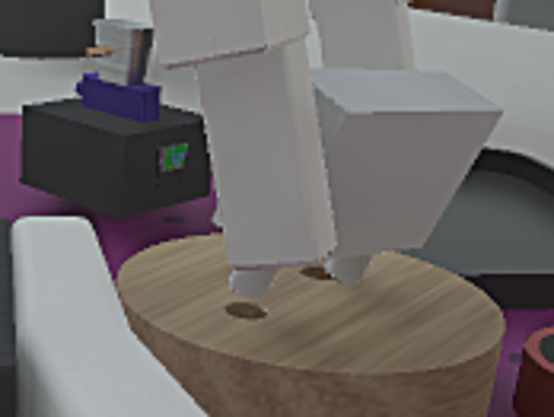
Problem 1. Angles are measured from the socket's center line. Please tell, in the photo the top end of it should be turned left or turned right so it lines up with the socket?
left
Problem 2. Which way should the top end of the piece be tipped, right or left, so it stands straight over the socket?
It should be tipped left.
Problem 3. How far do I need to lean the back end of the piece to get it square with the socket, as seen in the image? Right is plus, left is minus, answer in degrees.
-19°
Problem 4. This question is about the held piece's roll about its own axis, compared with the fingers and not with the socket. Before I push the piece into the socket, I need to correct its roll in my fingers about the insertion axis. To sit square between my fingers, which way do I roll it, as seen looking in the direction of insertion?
Counterclockwise
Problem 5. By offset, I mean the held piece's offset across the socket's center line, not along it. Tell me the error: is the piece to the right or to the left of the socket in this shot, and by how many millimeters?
To the right, 2.1 millimeters
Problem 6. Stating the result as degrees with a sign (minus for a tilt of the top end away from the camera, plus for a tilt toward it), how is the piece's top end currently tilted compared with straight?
+7°
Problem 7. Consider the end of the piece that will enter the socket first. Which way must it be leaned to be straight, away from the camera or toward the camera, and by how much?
Toward the camera, 7°
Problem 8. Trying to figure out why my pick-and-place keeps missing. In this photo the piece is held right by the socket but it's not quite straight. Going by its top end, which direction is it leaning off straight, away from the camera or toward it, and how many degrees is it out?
Toward the camera, 7°
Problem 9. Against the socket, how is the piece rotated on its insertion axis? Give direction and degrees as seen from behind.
Clockwise 12°
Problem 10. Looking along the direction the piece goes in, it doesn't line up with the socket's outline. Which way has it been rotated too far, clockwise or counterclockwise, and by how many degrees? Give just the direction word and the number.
clockwise 12
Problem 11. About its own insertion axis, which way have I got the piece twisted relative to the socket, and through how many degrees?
Clockwise, through 12 degrees.
